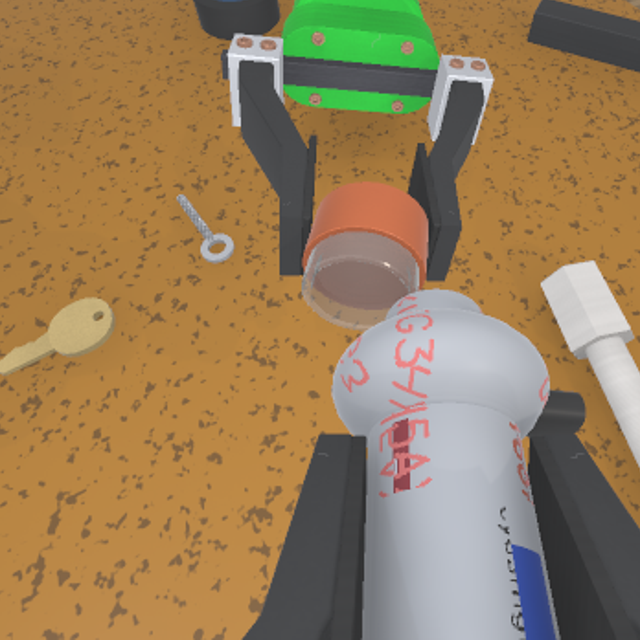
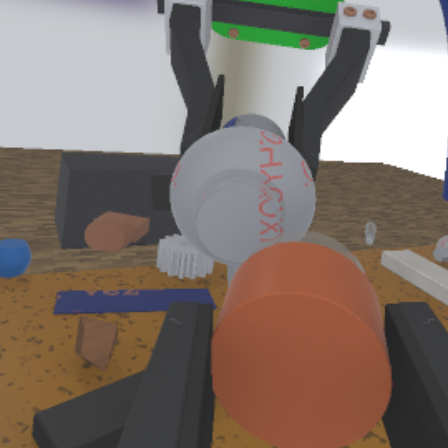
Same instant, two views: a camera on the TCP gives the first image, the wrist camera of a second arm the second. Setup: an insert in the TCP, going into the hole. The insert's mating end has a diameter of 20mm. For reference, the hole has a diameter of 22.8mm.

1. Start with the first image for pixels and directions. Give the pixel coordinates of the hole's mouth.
(359, 297)
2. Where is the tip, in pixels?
(433, 319)
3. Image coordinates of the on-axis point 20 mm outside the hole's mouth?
(344, 376)
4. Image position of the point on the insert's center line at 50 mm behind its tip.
(459, 635)
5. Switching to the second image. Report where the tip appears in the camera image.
(237, 225)
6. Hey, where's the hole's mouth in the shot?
(303, 288)
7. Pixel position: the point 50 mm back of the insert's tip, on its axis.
(250, 155)
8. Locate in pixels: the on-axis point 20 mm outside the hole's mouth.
(307, 241)
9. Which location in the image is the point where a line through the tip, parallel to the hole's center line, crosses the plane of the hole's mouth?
(229, 244)
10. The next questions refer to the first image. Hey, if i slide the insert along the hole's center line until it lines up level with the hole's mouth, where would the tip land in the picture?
(435, 285)
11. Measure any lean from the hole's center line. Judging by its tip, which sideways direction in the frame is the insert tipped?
Left
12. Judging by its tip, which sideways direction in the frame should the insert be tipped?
Right
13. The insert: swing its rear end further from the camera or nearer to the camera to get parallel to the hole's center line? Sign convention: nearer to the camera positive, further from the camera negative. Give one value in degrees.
0
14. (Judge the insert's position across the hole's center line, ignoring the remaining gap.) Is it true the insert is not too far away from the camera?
Yes
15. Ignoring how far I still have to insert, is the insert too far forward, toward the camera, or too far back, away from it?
It's too far forward.
